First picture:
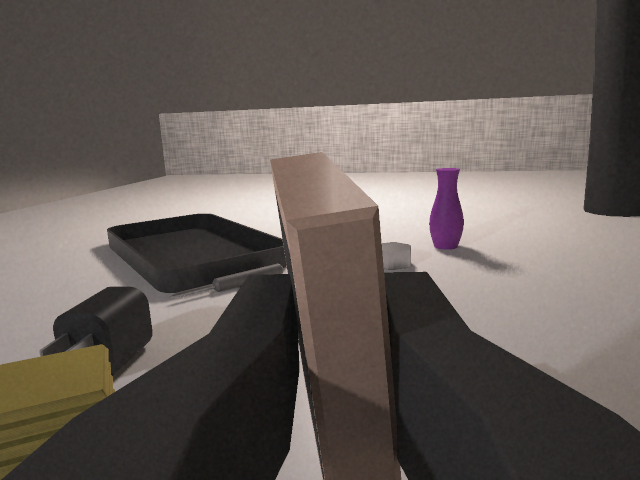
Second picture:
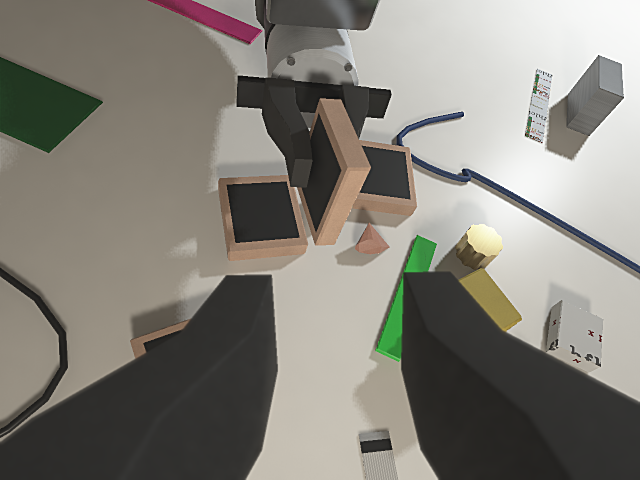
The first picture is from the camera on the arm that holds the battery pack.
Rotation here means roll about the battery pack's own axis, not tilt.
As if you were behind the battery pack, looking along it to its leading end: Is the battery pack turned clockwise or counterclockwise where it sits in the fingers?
counterclockwise
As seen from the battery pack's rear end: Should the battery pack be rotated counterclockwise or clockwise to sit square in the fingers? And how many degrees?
5.3 degrees clockwise
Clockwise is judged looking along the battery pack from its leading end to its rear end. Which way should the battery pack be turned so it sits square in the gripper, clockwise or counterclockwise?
counterclockwise
